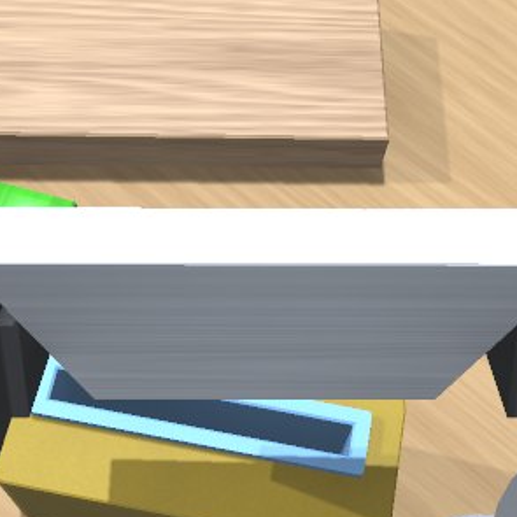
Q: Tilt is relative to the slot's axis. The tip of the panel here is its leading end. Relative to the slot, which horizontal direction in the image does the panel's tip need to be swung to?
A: Left
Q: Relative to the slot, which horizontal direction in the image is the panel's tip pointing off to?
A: Right
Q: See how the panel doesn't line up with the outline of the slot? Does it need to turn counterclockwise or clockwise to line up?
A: clockwise
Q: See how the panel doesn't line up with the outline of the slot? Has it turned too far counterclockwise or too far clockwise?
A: counterclockwise
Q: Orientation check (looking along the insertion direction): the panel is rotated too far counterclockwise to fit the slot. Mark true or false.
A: True
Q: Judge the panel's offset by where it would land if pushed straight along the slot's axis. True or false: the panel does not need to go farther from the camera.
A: False
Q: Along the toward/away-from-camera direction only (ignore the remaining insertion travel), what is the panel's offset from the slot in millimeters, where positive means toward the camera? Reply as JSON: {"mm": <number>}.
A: {"mm": 1}
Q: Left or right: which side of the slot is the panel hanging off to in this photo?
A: right
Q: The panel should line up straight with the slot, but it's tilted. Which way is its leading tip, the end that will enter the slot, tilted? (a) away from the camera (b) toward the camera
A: a
